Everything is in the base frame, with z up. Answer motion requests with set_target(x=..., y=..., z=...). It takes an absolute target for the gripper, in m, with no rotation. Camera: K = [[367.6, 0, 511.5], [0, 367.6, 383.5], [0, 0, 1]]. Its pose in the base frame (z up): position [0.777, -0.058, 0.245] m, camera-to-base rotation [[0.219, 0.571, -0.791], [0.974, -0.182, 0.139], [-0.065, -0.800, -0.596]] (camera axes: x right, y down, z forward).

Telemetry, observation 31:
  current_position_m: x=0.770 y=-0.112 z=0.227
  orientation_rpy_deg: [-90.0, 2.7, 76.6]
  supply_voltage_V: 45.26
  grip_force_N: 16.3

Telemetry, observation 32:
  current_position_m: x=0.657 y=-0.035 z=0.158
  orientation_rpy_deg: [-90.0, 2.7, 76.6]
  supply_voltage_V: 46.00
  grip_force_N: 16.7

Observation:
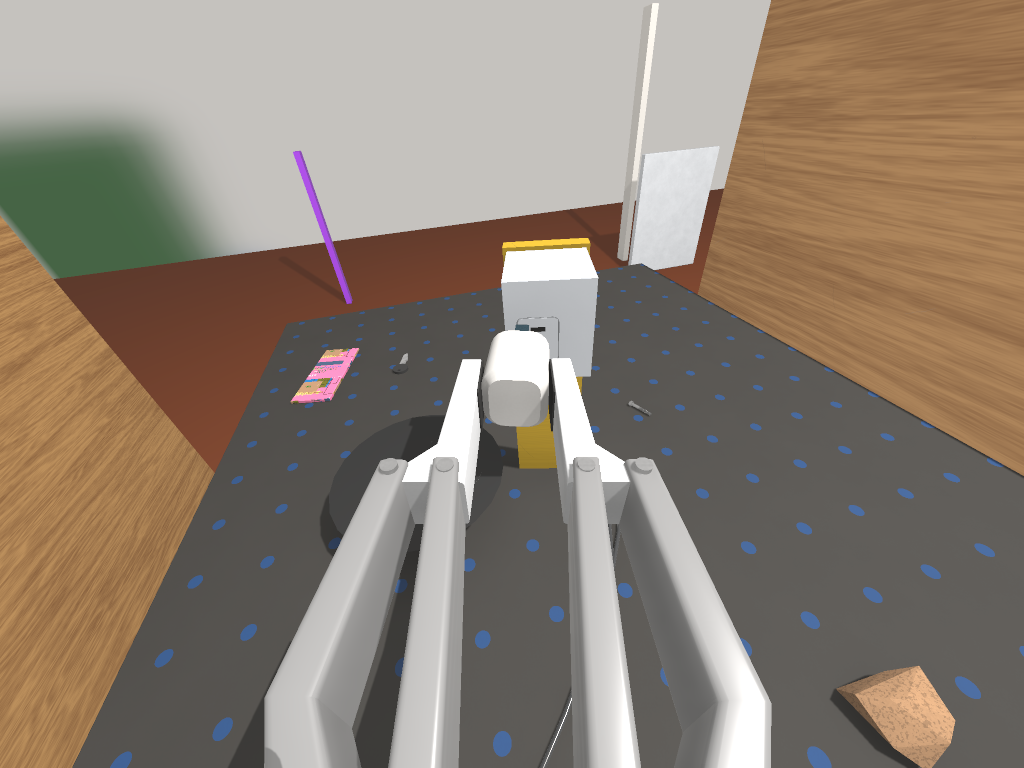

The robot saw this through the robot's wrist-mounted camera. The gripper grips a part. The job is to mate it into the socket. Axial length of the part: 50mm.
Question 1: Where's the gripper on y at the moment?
-0.035

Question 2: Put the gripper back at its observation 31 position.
set_target(x=0.770, y=-0.112, z=0.227)

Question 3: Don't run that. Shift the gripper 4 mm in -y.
set_target(x=0.657, y=-0.039, z=0.158)
